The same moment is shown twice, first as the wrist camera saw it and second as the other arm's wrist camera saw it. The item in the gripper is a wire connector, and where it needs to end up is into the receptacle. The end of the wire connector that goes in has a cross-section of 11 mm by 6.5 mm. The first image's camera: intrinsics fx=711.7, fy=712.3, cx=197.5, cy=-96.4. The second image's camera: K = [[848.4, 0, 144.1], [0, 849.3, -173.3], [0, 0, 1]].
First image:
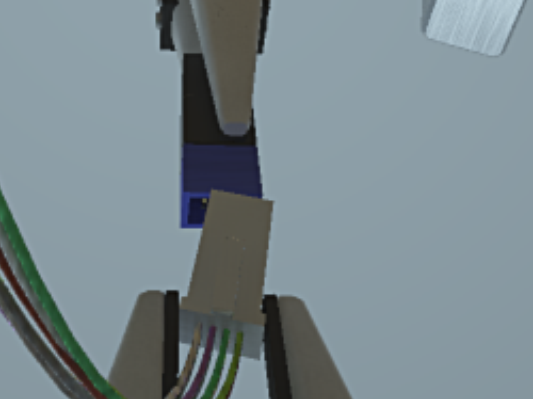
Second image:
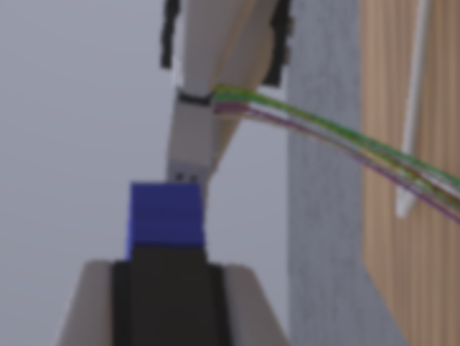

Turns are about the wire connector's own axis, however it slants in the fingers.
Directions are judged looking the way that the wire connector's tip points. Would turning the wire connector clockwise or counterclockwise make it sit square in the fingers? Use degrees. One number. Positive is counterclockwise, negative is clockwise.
0
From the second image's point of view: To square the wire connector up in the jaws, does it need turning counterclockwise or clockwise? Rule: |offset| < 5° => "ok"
ok
